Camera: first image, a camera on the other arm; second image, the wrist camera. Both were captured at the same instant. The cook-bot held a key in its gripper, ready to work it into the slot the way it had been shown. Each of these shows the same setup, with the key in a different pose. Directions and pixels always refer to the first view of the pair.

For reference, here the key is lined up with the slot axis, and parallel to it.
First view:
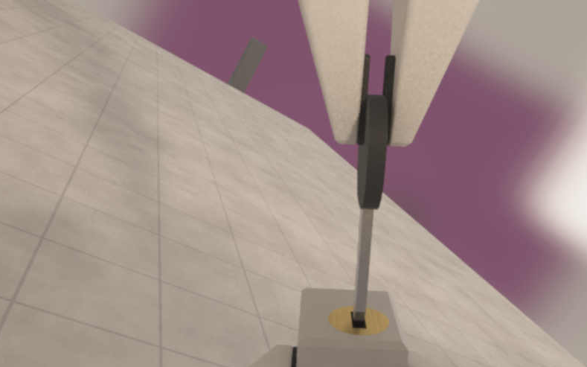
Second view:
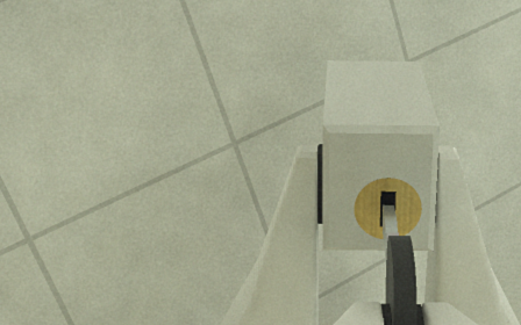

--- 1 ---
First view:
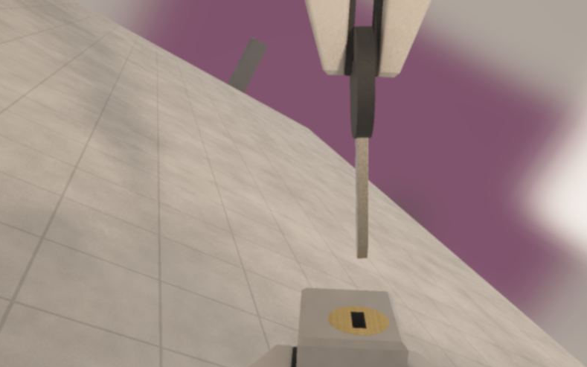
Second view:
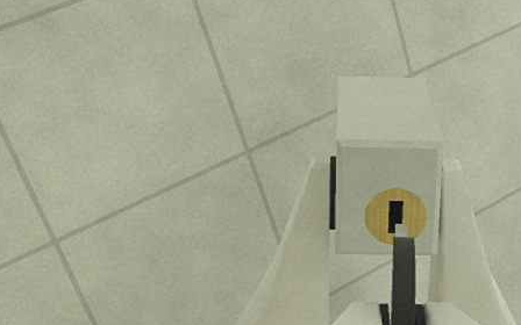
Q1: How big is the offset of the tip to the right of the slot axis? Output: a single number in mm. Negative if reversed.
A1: -0.2

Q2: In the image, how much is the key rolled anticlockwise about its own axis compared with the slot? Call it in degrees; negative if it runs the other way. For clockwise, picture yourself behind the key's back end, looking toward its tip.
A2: 0
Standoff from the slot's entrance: 12.1 mm

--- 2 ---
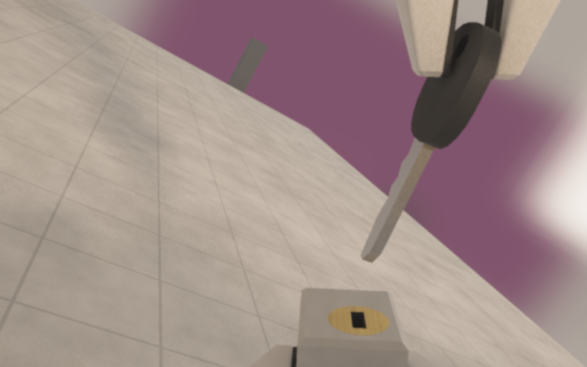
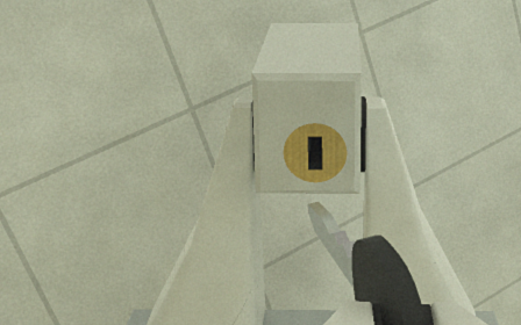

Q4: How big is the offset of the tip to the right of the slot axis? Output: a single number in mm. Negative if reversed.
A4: 0.6

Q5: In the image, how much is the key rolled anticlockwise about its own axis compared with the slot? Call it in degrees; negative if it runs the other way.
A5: 5
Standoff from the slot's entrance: 14.8 mm

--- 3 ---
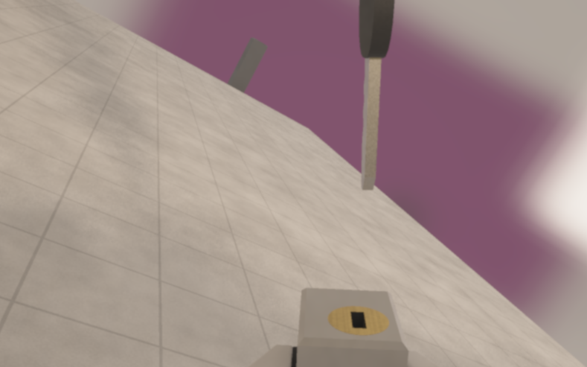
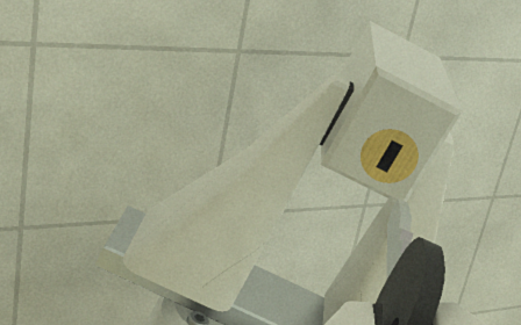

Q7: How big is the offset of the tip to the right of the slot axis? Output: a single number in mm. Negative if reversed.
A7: -0.2

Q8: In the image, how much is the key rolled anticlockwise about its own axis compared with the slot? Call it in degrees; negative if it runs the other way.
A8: 3
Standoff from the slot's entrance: 26.6 mm

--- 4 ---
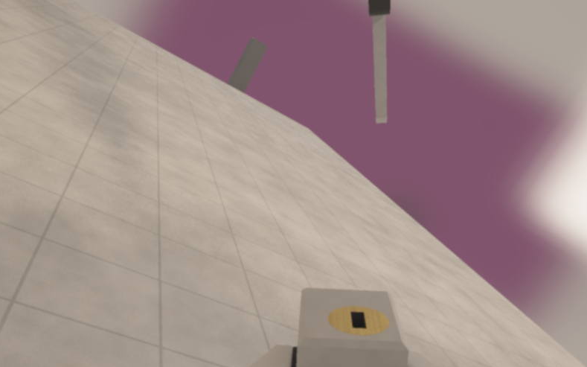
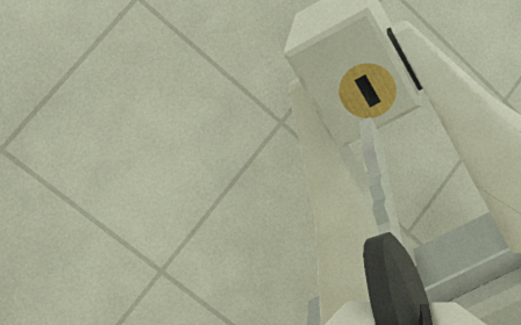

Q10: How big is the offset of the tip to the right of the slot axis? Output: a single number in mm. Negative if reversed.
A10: 1.4

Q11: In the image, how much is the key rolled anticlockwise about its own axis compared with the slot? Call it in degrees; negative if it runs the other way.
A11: -4
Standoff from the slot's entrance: 39.0 mm

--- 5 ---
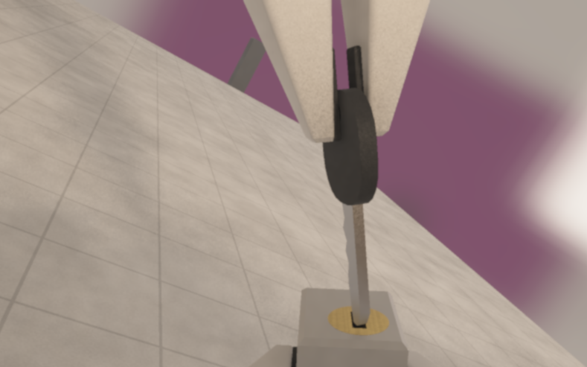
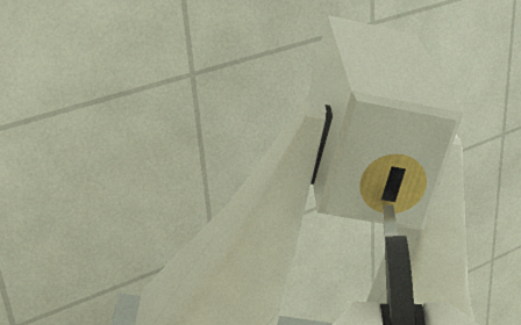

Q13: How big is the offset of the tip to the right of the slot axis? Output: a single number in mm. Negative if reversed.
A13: 0.4

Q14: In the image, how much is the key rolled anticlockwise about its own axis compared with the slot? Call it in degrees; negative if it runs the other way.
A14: 17
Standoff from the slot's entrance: 1.7 mm
